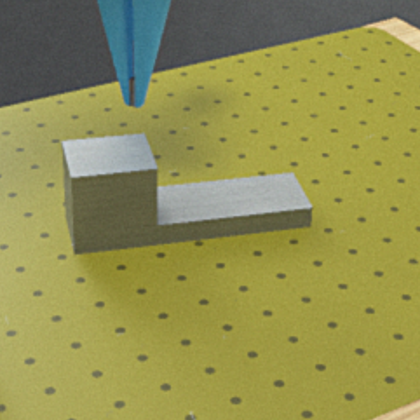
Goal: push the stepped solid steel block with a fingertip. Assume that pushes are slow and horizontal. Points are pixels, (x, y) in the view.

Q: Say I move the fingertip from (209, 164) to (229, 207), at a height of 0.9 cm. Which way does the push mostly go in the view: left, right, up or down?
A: down

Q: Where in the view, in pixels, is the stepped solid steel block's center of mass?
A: (151, 198)

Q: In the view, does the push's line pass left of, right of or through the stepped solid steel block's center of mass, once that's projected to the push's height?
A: Right of it

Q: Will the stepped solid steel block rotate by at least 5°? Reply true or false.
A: true
